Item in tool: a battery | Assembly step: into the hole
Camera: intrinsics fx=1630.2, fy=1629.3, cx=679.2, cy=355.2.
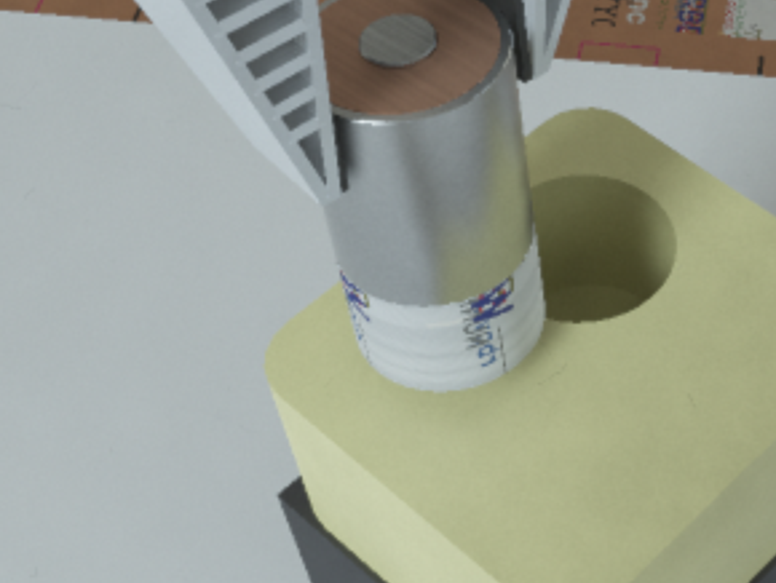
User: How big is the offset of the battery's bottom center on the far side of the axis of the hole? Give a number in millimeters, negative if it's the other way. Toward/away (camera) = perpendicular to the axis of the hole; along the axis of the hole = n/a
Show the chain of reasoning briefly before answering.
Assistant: Bottom at [450, 318], hole at [581, 246]
Gap along the axis ≈ 3.2 mm
Pushed straight in, it lands at [452, 329]
Its miss has a component of 67.1 px closer to the camera
Scale that way ≈ 4.39 px/mm
Offset = 67.1 / 4.39 = 15.3 mm
Answer: -15.3
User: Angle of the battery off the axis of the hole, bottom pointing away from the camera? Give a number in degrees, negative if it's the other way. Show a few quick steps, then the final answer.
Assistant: If it were straight, the battery would be seen about 37° from end-on
It's seen about 42° from end-on
Its upper end leans 42 - 37 = 5° farther from the camera, so its bottom points closer to the camera
Answer: -5
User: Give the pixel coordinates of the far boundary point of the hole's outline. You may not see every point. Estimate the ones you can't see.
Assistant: [570, 175]
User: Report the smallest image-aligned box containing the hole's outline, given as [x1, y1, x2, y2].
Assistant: [486, 175, 676, 322]
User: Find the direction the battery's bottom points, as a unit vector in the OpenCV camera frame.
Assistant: [0.01, 0.64, 0.77]
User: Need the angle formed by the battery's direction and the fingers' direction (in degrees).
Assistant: 0
